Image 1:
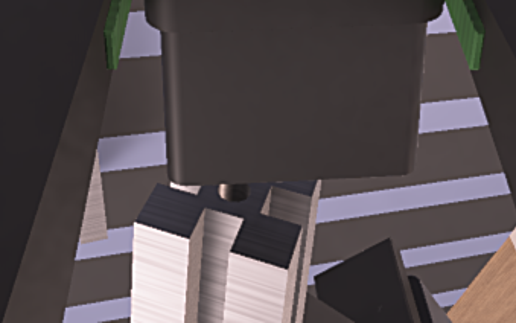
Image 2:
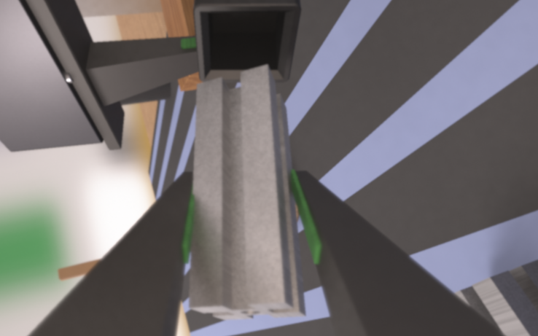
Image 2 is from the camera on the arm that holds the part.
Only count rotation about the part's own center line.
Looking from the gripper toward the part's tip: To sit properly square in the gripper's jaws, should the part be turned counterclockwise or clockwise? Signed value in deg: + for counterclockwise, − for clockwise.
-21
